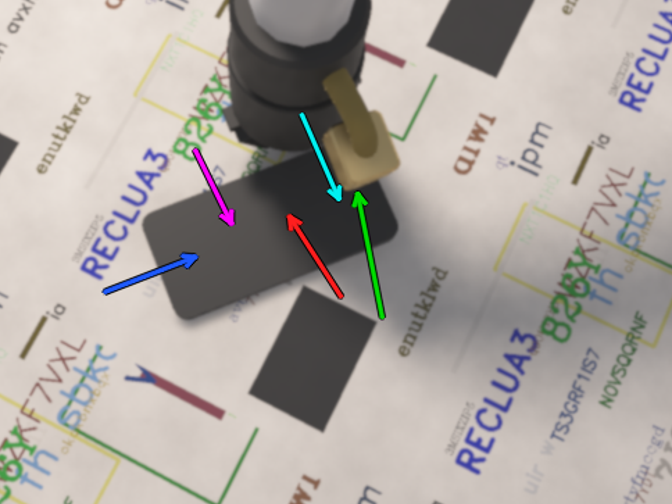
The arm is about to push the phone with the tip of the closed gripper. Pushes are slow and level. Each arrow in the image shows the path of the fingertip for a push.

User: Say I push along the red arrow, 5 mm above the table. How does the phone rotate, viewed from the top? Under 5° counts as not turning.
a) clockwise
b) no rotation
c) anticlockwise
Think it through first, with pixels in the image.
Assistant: The push goes from [341, 296] to [289, 216].
In the image, it goes mostly up.
The center of mass is at [269, 227].
The push's line passes right of the center of mass.
Pushing up, right of the center of mass, turns it counterclockwise.
Answer: c
